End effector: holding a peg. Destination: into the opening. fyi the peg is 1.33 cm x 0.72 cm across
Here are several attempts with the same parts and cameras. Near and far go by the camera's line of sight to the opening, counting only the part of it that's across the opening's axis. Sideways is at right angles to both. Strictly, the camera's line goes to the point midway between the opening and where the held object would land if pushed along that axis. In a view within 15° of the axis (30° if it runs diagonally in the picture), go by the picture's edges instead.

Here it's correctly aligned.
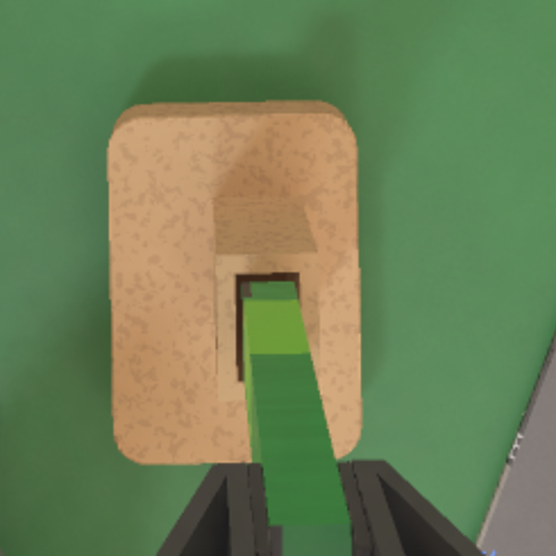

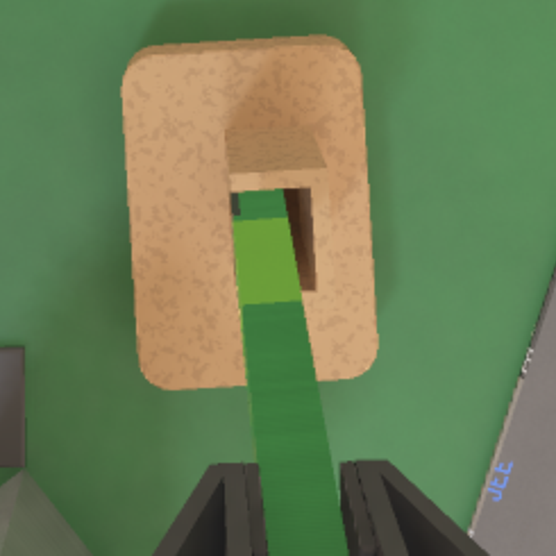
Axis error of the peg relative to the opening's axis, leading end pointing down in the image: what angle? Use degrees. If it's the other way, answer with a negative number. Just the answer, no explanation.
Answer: -11

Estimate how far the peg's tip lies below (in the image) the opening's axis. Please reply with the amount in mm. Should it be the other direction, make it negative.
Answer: -3.7

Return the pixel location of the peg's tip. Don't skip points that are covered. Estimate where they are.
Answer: [259, 235]

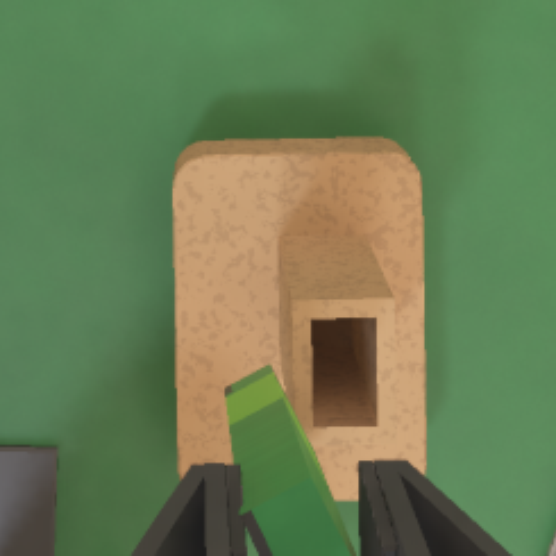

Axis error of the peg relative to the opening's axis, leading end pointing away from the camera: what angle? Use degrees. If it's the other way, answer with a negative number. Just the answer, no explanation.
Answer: 10

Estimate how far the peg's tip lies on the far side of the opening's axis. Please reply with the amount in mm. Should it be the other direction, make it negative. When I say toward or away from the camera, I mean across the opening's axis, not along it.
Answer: 3.8

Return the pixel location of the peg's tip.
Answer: [269, 420]

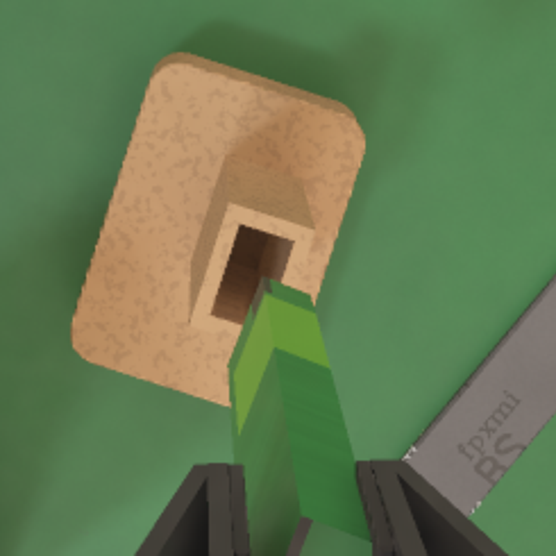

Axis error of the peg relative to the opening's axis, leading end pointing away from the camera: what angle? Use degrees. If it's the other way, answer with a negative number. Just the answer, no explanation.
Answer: 1

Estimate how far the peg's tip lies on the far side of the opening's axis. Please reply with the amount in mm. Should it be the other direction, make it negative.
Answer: -0.6

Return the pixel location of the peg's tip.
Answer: [269, 329]

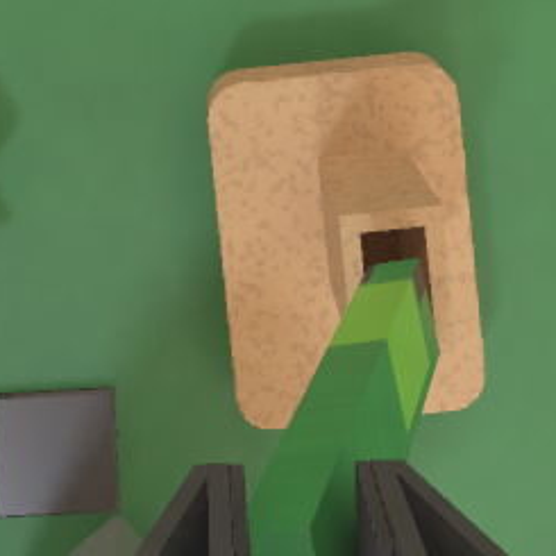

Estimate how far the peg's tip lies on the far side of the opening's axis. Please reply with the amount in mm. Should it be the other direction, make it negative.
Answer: 3.2

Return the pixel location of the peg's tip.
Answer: [404, 309]

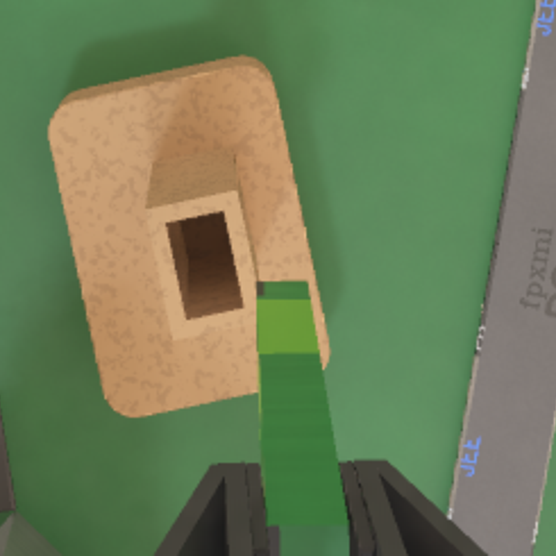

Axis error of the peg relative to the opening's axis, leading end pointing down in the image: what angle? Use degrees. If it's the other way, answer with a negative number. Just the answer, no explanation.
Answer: 0

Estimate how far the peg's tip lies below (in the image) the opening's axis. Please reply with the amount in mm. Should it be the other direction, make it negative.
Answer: 3.4

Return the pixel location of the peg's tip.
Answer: [282, 328]

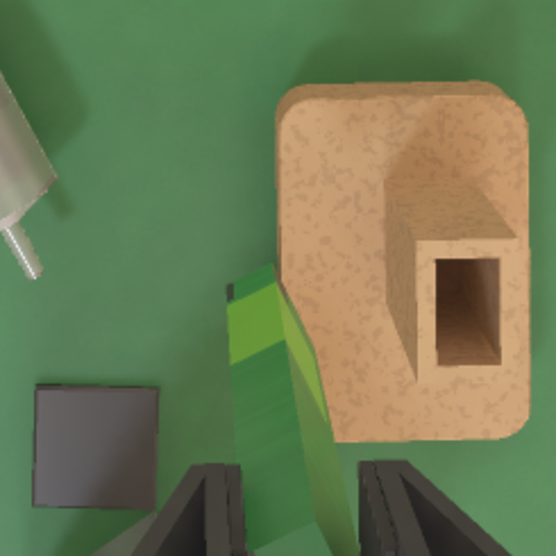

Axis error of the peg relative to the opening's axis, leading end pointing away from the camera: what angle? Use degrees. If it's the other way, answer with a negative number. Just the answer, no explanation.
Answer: 0

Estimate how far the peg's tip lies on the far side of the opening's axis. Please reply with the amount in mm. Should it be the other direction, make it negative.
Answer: -9.2

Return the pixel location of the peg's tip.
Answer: [270, 316]

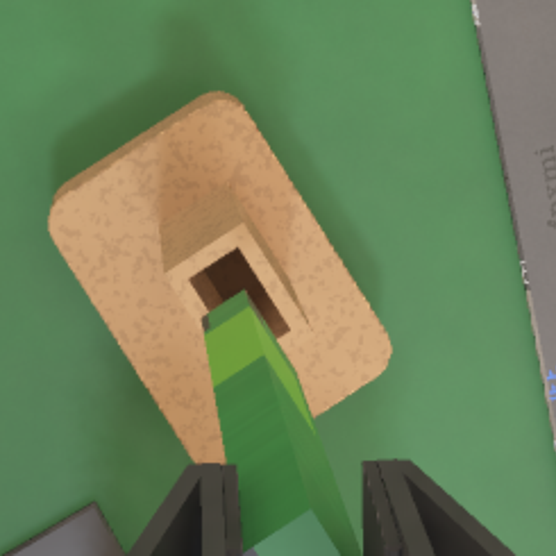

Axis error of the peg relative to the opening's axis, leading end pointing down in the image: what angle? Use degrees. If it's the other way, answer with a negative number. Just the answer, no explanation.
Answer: 0

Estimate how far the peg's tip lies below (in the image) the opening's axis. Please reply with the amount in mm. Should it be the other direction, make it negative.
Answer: 0.1

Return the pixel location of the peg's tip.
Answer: [248, 344]
